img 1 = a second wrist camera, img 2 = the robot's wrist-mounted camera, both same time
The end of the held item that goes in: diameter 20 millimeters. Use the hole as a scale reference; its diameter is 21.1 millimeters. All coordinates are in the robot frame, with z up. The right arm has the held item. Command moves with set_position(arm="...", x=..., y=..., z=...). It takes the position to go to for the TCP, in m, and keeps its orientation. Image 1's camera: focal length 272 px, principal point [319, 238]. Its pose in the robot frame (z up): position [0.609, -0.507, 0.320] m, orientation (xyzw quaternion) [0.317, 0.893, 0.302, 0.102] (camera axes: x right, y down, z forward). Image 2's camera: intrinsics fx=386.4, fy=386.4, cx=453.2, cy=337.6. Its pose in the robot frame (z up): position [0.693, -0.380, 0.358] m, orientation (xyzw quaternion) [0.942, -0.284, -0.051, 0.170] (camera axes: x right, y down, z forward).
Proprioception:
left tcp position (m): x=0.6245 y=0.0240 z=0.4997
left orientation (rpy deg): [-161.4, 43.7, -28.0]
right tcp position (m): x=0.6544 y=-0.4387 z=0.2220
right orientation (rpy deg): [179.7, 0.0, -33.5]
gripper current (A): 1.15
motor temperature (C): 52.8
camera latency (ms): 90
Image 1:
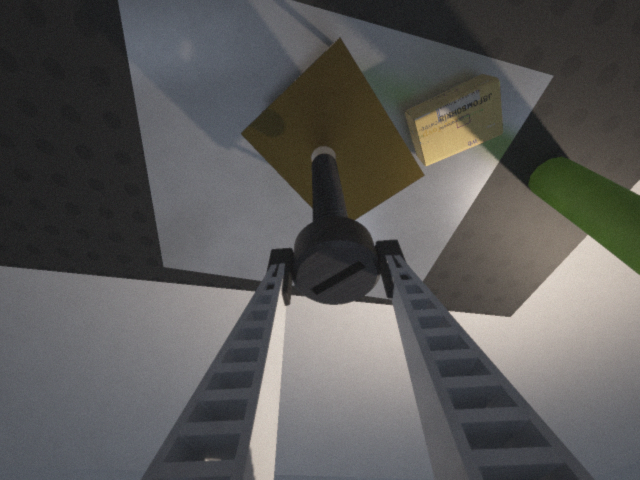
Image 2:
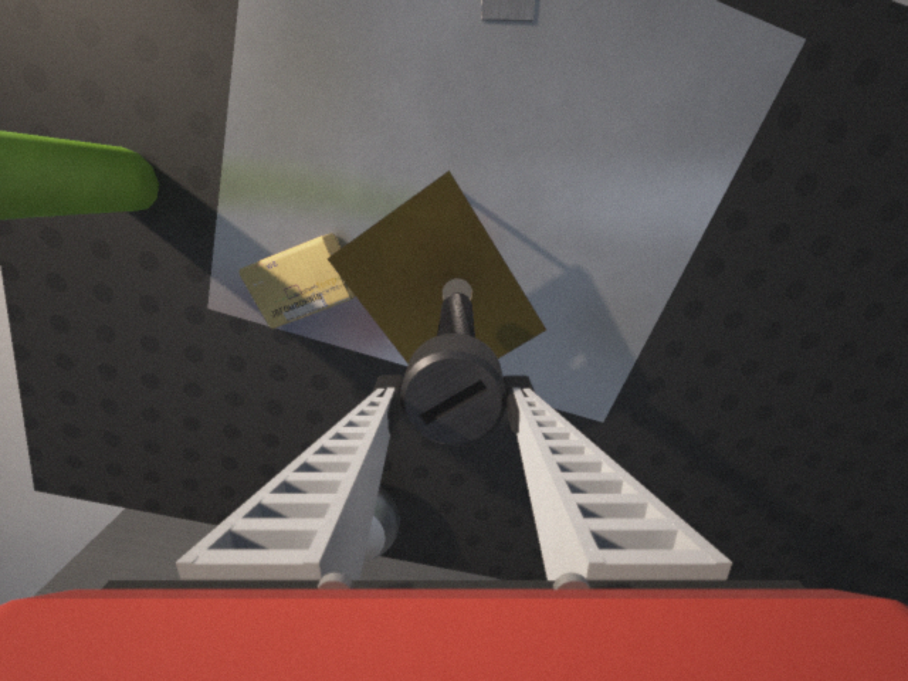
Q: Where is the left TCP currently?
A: x=0.6245 y=0.0240 z=0.4997
